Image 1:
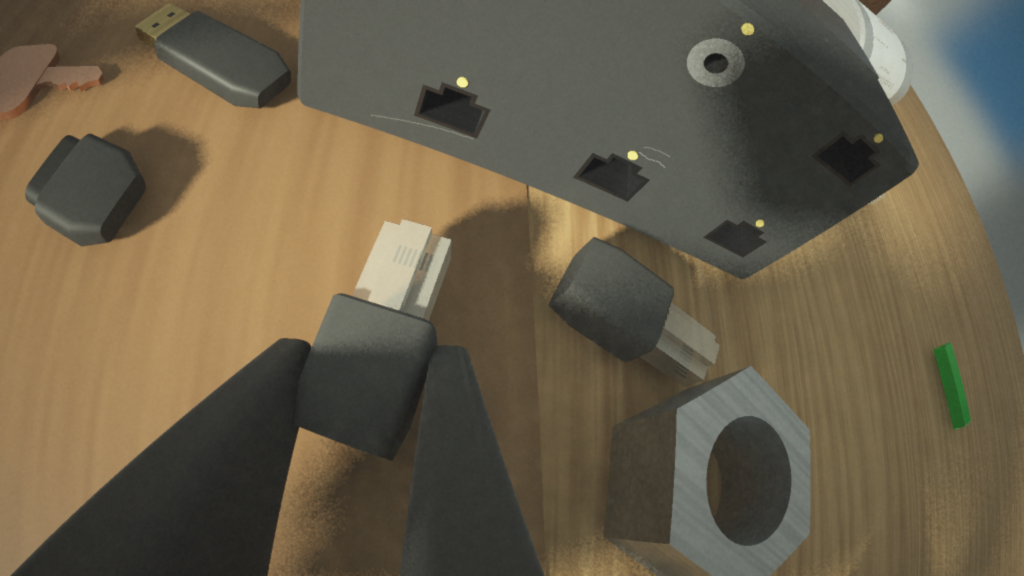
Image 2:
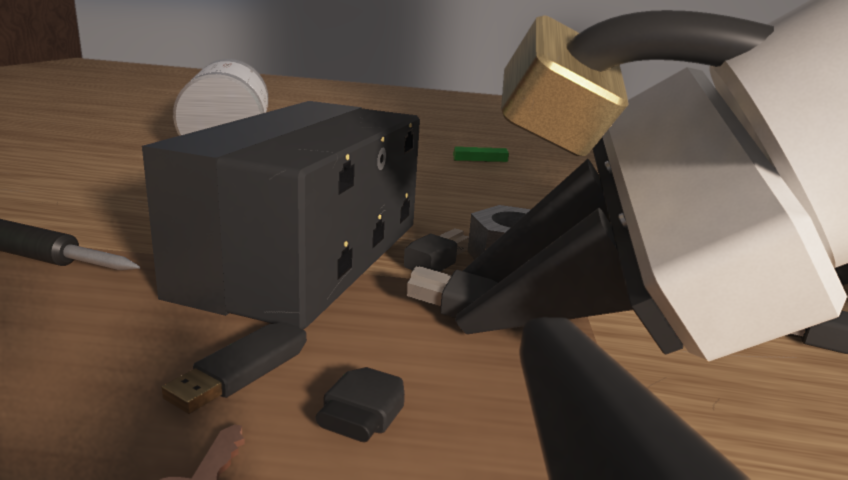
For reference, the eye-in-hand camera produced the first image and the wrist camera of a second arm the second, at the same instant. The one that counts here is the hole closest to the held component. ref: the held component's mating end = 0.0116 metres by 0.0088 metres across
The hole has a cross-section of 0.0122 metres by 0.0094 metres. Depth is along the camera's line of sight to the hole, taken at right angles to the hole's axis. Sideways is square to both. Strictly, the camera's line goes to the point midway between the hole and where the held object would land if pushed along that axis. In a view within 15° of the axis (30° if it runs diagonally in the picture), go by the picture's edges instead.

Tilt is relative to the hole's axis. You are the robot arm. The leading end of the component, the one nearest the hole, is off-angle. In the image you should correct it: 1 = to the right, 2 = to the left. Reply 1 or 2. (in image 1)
2

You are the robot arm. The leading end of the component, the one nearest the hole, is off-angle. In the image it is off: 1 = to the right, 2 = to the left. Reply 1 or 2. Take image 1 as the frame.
1

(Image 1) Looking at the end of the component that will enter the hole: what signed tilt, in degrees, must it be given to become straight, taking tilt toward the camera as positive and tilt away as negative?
-4°

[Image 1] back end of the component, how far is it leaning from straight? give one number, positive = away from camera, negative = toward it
+4°

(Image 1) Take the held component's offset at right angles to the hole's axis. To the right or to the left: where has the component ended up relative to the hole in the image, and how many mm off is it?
To the right, 2.8 mm

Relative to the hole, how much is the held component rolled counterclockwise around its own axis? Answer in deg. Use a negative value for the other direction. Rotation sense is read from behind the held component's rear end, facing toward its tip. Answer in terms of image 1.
13

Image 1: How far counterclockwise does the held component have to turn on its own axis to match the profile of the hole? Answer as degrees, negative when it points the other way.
-13

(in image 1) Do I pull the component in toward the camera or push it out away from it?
Pull it in toward the camera, 2.9 mm.

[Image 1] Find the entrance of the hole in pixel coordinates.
(451, 112)

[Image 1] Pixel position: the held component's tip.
(419, 238)

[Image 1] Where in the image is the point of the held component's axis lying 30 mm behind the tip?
(355, 408)

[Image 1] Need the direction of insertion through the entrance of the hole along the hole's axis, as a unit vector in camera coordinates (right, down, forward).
[0.18, -0.87, 0.46]

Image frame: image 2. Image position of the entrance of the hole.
(344, 263)

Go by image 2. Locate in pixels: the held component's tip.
(412, 280)

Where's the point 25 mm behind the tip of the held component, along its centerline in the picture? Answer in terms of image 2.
(472, 298)

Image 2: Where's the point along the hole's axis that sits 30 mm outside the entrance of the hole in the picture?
(415, 277)

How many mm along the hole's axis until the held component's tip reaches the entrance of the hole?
28.2 mm

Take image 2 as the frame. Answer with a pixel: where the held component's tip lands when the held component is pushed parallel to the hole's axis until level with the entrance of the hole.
(347, 267)

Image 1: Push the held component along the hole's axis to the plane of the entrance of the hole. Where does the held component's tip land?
(460, 126)
